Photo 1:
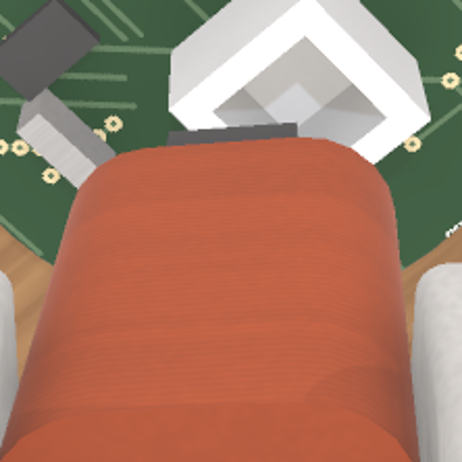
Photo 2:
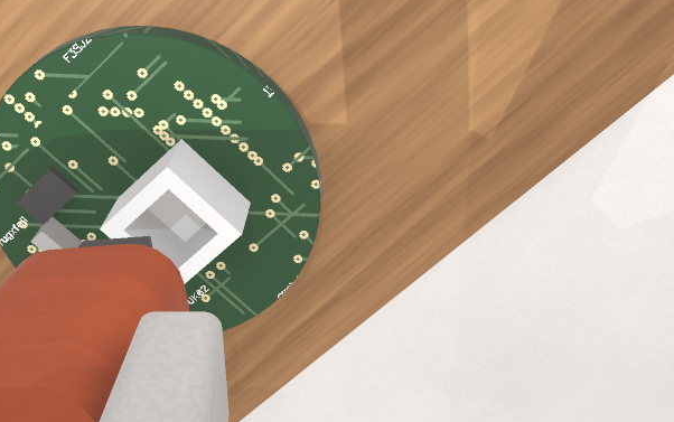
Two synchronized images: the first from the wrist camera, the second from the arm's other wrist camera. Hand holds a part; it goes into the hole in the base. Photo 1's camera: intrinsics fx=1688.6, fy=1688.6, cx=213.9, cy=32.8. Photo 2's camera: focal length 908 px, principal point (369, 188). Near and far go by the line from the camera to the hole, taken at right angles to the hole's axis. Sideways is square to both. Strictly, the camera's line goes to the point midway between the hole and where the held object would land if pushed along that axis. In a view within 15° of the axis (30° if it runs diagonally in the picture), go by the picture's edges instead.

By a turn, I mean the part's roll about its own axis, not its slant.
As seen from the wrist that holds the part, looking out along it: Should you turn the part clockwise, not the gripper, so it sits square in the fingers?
Yes
